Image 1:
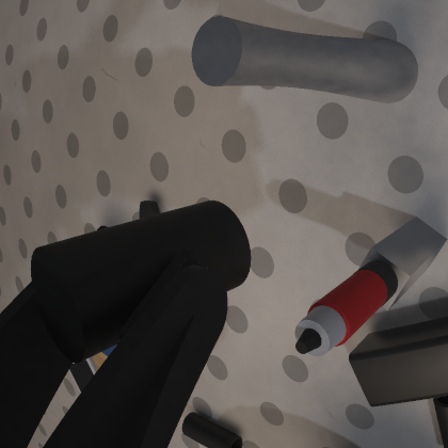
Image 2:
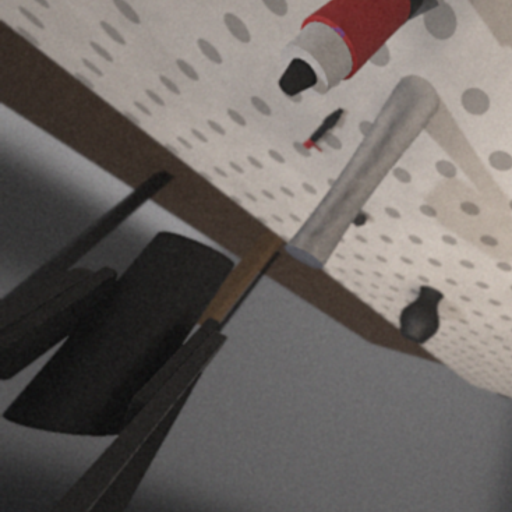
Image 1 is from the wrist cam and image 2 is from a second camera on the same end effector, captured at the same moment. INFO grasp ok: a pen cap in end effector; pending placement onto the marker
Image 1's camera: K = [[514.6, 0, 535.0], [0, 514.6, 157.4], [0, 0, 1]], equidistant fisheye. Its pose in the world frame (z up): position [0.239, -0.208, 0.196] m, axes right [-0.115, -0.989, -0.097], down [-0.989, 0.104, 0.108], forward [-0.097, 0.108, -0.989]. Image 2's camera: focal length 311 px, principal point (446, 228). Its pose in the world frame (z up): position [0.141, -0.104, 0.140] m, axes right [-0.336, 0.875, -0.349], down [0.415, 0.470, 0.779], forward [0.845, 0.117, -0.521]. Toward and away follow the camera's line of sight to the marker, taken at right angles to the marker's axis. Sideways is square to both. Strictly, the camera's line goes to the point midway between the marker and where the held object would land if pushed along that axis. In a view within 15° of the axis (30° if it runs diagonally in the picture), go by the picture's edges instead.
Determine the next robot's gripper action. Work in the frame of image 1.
Swing the pen cap's rear end 3° toward the bottom of the picture and 6° nearer to the camera, pivoting on its leading end. Shift the pen cap 27 mm toward the bottom of the picture and 21 mm further from the camera. Then guide it straight on.
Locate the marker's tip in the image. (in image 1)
(301, 347)
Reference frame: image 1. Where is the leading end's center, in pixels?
(220, 244)
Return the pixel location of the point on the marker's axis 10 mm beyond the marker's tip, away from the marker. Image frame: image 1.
(280, 366)
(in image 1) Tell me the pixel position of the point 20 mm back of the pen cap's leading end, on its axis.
(133, 276)
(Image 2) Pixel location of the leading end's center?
(198, 249)
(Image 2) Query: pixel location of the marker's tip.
(286, 87)
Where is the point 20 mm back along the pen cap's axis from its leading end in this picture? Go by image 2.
(133, 336)
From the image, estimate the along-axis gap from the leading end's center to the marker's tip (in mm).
27 mm
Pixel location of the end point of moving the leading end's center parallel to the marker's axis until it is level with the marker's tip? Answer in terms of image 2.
(274, 169)
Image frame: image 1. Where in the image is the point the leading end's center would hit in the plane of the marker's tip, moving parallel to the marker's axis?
(296, 213)
